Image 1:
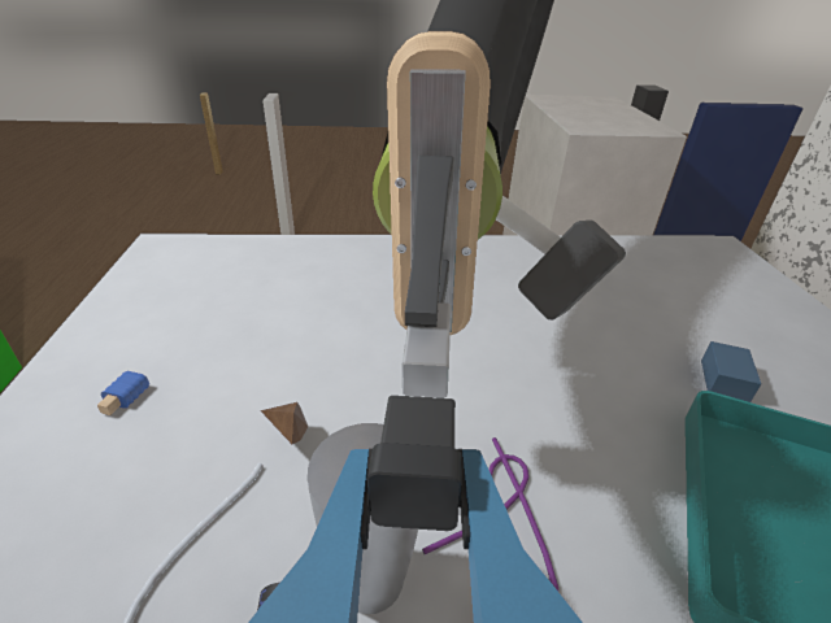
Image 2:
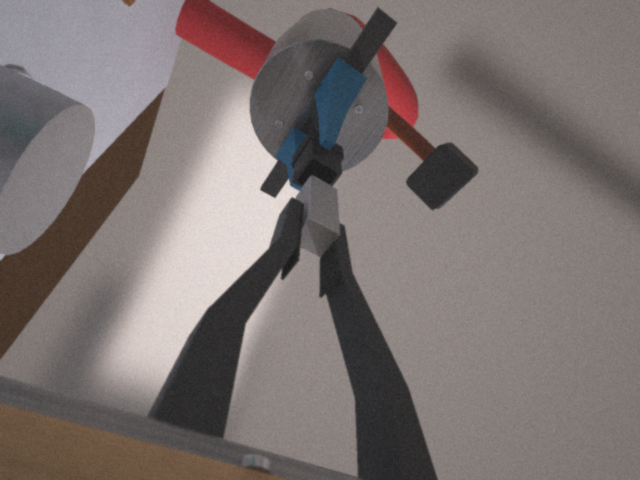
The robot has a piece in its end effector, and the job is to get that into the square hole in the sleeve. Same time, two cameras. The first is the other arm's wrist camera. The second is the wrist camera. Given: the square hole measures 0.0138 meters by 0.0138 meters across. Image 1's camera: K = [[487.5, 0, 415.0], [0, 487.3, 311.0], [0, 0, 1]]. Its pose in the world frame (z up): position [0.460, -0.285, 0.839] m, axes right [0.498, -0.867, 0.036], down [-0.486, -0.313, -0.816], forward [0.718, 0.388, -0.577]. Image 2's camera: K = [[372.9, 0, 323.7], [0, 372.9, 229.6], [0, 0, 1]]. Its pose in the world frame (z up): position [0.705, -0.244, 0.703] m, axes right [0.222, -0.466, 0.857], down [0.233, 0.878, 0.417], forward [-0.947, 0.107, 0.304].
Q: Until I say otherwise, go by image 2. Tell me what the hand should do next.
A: It's lined up and straight, so slide it straight in.
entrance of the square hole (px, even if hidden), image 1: (421, 419)
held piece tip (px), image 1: (424, 381)
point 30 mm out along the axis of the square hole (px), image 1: (428, 347)
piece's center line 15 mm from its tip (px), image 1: (427, 348)
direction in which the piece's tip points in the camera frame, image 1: [-0.08, 0.57, -0.82]
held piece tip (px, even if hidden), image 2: (316, 193)
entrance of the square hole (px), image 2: (317, 177)
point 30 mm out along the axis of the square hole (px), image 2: (315, 213)
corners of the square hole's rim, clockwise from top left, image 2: (312, 157), (338, 173), (321, 195), (296, 181)
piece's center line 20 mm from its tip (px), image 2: (315, 220)
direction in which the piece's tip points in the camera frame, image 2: [0.00, -0.59, 0.81]
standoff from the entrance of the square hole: 14.5 mm
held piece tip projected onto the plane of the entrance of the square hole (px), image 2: (317, 177)
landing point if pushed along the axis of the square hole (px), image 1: (421, 419)
